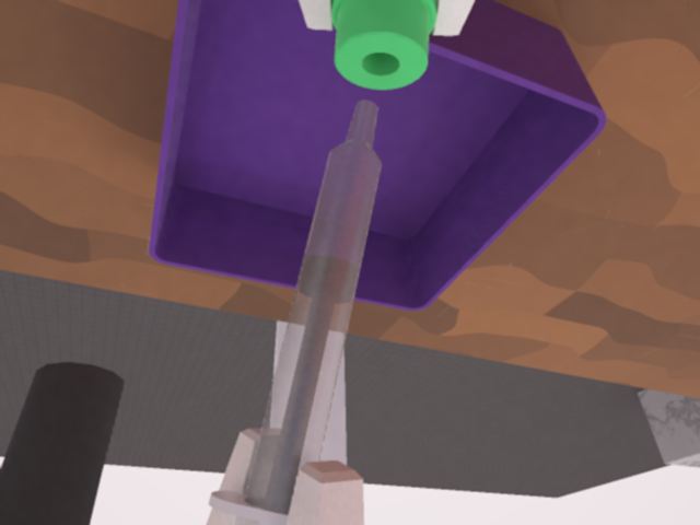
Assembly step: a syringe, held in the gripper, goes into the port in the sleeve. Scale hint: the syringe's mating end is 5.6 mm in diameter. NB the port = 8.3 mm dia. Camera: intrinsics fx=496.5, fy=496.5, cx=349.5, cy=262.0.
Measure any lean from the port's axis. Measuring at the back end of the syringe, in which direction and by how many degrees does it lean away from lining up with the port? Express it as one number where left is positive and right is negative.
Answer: +7°
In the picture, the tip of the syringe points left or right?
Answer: right
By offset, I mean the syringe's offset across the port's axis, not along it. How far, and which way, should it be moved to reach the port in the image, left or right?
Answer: 2.2 mm right
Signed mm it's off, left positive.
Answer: 2.2 mm
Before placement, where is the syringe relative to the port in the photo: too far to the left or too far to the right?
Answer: It's too far to the left.
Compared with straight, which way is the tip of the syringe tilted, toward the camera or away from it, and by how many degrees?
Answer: Away from the camera, 6°
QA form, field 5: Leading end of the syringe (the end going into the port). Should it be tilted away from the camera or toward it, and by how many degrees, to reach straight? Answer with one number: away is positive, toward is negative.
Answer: -6°
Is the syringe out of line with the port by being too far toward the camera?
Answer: Yes
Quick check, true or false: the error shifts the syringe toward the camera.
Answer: True
